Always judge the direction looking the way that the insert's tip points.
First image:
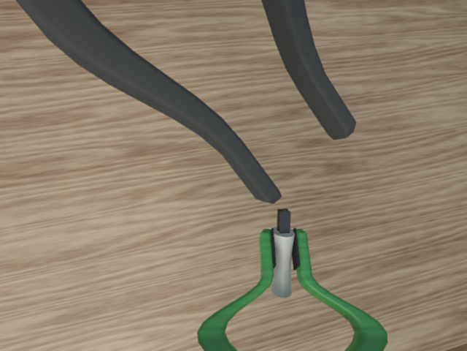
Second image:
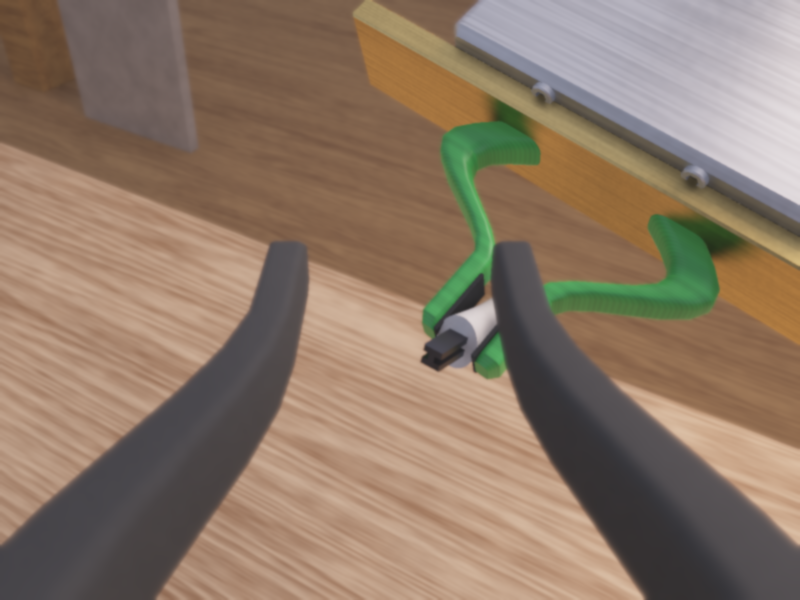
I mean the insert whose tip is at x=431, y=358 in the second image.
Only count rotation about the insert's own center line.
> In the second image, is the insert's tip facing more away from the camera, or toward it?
toward

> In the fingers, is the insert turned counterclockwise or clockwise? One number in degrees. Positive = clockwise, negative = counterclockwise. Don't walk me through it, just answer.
10
